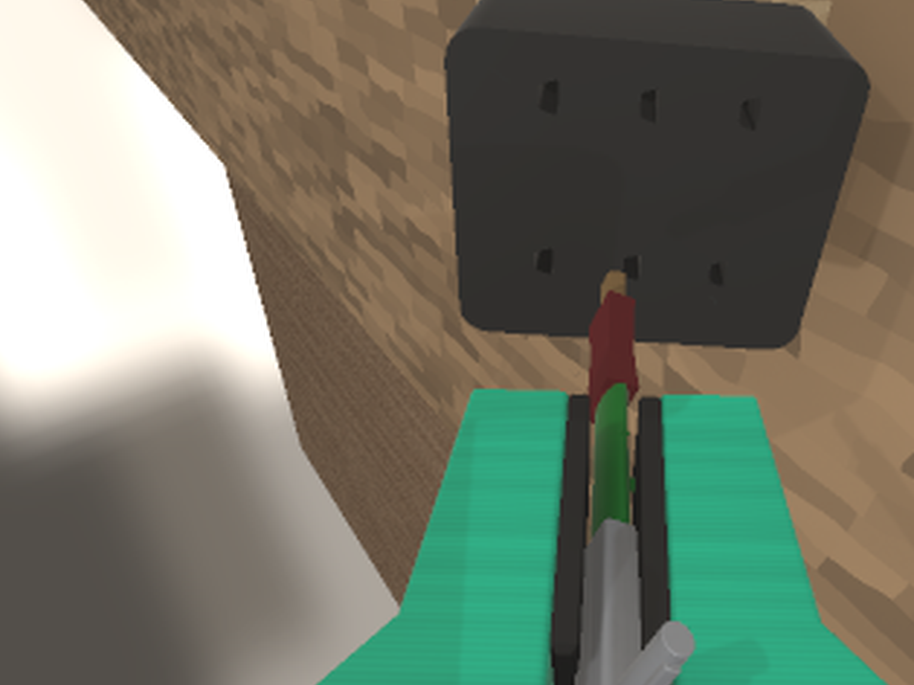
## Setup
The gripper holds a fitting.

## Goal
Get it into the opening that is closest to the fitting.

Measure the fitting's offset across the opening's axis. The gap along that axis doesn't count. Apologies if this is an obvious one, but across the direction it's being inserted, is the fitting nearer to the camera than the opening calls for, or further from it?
nearer
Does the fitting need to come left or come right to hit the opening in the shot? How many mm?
Right, 3 mm
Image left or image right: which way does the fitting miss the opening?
Image left
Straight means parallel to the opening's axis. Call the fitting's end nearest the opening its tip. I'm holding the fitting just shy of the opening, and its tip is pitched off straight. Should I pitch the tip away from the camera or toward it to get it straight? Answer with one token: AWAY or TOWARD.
TOWARD
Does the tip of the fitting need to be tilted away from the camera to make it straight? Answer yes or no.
no
